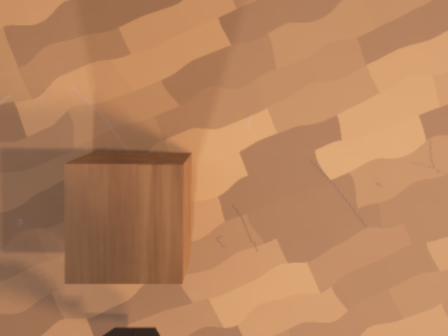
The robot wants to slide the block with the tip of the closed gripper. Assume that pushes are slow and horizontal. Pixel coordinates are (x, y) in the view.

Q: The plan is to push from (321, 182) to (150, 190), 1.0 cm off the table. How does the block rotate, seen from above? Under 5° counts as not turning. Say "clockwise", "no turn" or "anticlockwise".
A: anticlockwise
